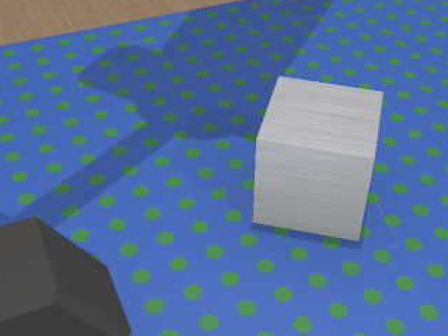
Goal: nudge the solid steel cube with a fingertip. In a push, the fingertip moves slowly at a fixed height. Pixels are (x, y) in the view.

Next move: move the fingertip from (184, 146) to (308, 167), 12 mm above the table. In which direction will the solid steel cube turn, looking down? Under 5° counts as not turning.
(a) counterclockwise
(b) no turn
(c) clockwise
c
